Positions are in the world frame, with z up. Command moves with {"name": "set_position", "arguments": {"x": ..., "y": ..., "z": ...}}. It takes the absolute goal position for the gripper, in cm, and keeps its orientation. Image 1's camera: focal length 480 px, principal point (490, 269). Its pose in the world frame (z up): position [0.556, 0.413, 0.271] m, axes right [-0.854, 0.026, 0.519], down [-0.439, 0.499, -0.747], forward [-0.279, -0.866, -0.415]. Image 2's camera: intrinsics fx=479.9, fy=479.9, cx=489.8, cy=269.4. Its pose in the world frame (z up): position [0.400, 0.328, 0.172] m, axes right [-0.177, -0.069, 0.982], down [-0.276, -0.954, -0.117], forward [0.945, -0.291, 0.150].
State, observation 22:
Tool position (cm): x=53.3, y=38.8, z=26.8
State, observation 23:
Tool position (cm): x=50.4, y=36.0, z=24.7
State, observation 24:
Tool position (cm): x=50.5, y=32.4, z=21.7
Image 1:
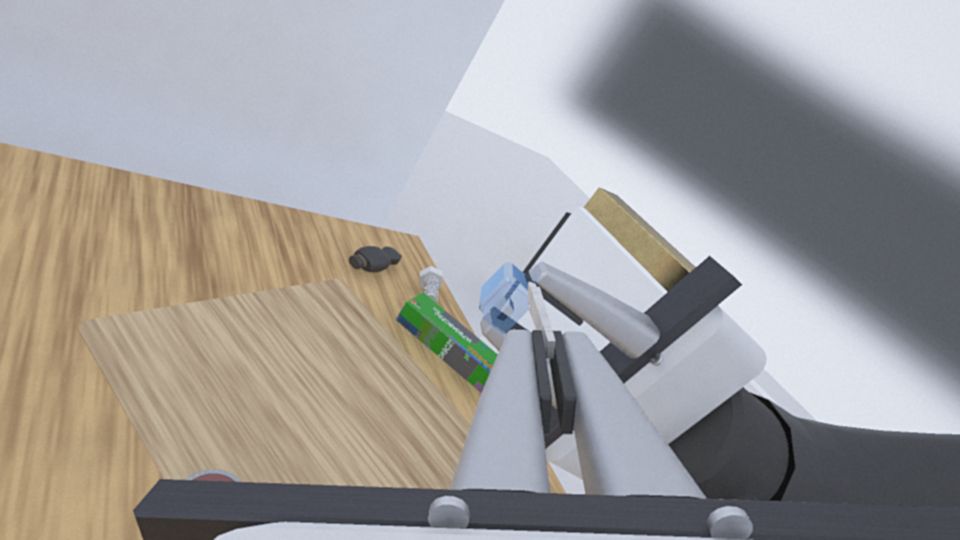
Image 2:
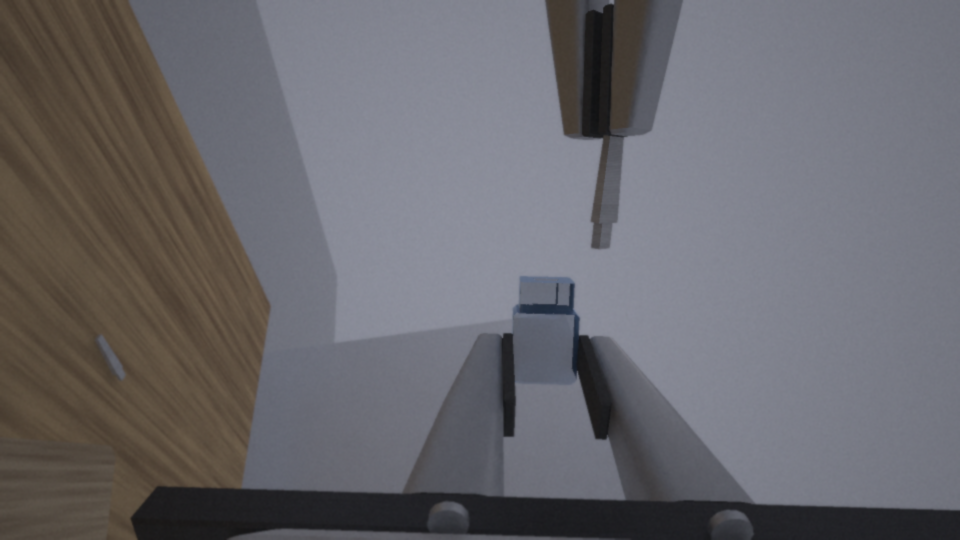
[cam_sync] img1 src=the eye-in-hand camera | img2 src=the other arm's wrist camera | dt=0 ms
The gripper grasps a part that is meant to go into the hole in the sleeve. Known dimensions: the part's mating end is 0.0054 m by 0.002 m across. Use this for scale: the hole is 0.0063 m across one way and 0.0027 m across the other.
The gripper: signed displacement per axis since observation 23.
x=0.1, y=-3.6, z=-3.0
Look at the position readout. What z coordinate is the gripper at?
21.7 cm
